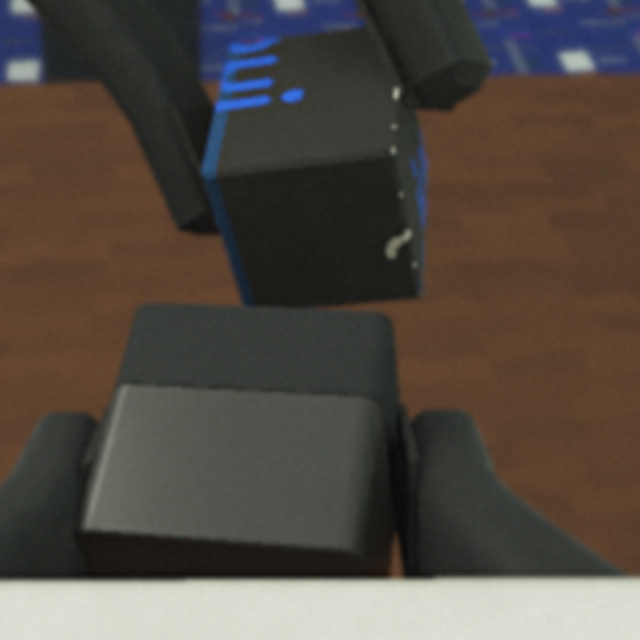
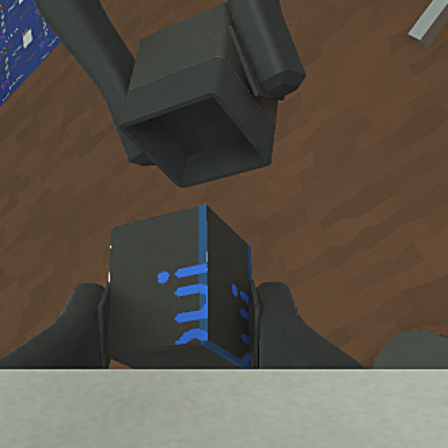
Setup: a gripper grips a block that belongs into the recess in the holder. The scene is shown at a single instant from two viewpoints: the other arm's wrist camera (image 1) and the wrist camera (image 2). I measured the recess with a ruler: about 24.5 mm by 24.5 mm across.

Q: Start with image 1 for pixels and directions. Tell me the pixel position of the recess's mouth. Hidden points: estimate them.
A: (276, 385)

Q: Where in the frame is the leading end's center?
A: (314, 240)

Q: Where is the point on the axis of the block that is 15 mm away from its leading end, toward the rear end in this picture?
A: (323, 166)

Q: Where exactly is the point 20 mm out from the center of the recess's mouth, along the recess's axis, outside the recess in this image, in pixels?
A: (302, 249)

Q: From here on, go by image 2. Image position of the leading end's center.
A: (182, 235)

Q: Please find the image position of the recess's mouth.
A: (195, 145)

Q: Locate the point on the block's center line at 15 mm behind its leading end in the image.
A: (182, 299)

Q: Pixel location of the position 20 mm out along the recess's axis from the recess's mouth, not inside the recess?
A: (183, 217)

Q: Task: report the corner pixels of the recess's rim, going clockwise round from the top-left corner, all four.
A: (123, 127), (213, 96), (266, 162), (181, 185)

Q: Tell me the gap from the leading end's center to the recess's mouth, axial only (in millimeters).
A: 23

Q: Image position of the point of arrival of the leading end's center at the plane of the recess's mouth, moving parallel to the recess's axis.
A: (197, 151)

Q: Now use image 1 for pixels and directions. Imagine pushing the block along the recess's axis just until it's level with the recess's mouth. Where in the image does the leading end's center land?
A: (285, 396)

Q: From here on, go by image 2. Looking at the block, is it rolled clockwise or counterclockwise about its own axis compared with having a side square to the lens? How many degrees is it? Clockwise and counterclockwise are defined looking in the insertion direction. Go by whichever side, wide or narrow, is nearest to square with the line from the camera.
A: 28 degrees counterclockwise

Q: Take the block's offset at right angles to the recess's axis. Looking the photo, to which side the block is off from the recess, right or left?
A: Right

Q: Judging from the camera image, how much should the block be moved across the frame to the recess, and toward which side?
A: 1 mm toward the left

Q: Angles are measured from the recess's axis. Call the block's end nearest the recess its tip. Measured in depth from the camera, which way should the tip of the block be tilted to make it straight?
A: Away from the camera

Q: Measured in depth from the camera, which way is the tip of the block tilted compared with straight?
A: Toward the camera

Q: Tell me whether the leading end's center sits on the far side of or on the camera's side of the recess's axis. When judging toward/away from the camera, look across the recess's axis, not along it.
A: far side

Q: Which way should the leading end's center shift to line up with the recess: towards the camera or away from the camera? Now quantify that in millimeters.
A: 2 mm towards

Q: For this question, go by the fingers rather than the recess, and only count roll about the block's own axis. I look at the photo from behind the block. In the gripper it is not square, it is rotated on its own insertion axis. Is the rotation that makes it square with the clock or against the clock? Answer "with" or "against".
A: with

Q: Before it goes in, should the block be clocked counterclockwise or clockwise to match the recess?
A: counterclockwise

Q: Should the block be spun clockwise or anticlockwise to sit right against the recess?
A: anticlockwise
